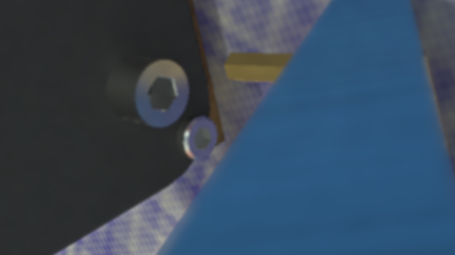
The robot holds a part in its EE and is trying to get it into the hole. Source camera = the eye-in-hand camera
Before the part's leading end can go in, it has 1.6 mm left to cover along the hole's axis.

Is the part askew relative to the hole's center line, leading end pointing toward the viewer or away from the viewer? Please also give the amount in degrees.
2 degrees away

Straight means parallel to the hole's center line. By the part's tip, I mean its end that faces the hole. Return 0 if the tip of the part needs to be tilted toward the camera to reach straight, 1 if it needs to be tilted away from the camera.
0

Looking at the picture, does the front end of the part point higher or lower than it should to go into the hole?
lower

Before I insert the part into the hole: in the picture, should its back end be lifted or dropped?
Dropped

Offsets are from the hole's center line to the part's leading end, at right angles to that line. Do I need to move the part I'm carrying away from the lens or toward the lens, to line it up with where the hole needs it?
I need to move it toward the lens.

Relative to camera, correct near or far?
Near

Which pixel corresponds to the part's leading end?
(234, 66)

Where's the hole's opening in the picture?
(162, 93)

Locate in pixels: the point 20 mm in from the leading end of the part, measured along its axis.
(340, 70)

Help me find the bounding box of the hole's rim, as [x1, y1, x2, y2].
[148, 76, 176, 110]

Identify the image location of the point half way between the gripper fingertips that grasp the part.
(389, 88)

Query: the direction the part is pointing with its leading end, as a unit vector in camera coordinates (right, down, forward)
[-0.74, -0.06, 0.67]

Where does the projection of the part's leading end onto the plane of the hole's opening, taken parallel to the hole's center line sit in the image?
(226, 65)

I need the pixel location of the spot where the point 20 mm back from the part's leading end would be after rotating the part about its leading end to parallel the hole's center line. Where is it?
(342, 82)
